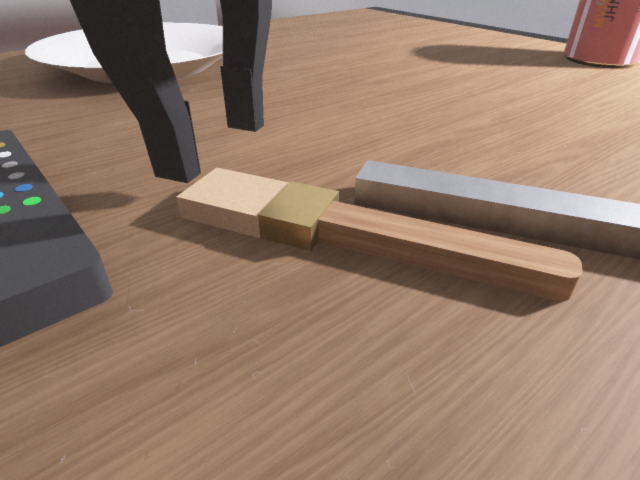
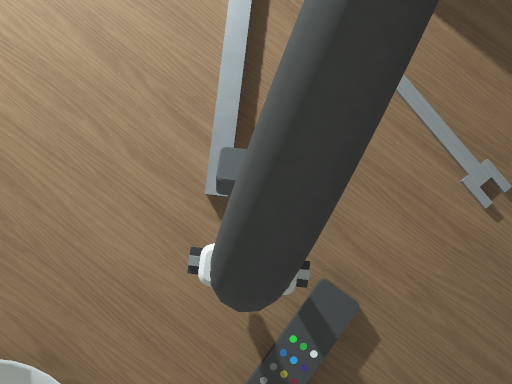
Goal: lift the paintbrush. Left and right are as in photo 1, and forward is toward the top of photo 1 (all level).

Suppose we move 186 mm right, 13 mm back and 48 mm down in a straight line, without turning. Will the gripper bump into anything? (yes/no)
yes
